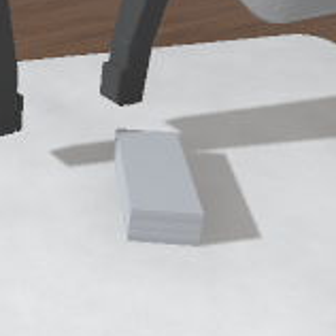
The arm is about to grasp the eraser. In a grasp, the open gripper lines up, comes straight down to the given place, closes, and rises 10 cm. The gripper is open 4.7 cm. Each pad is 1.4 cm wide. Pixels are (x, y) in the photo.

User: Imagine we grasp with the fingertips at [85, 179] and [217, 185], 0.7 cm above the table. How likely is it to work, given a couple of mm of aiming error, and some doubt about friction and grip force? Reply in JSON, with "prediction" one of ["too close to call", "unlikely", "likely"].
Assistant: {"prediction": "likely"}
